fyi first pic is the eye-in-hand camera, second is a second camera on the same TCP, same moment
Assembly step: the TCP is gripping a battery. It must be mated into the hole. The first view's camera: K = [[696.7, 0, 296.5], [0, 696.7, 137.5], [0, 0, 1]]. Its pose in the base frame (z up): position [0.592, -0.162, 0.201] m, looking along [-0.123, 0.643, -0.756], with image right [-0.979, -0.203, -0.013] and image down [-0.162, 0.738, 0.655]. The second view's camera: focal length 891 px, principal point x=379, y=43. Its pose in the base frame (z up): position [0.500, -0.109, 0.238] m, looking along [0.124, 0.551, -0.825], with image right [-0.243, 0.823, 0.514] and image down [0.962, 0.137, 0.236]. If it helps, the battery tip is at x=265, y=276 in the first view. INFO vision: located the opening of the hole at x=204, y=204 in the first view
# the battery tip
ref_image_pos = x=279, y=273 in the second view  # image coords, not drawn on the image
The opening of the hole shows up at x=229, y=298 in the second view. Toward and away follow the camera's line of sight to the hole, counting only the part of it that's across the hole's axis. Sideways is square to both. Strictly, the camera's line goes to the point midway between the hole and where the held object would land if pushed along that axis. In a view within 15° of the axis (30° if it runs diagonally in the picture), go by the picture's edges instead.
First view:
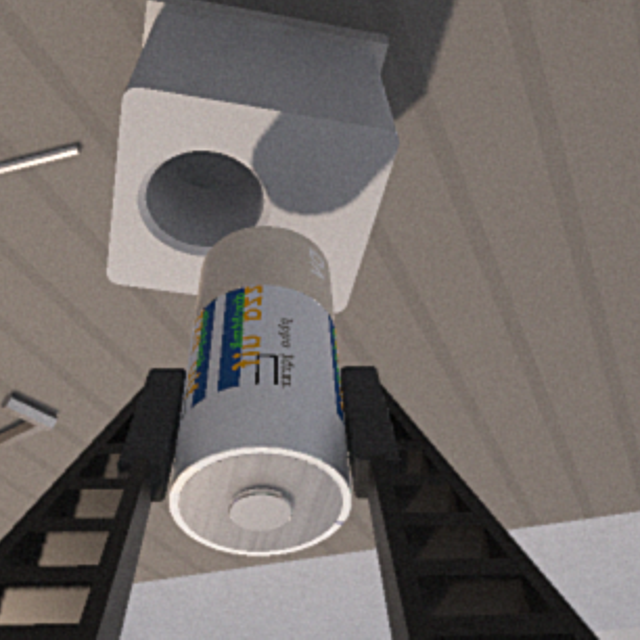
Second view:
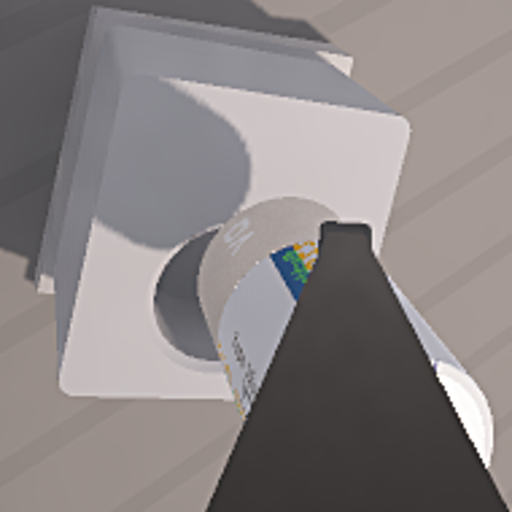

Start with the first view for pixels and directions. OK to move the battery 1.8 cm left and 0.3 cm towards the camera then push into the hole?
Yes. It's already straight, so go ahead.
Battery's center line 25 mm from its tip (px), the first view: x=264, y=351
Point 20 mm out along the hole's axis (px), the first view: x=197, y=250
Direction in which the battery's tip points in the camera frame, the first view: [-0.02, -0.51, 0.86]
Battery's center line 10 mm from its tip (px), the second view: x=292, y=296
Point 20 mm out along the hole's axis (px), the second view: x=248, y=343
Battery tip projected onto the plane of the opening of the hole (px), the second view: x=252, y=225
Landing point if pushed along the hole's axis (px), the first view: x=266, y=217
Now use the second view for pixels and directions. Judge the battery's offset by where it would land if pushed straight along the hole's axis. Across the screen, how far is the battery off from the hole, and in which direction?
12 mm to the right
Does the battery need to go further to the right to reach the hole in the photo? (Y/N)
N
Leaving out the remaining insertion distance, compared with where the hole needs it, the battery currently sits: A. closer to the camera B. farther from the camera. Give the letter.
A
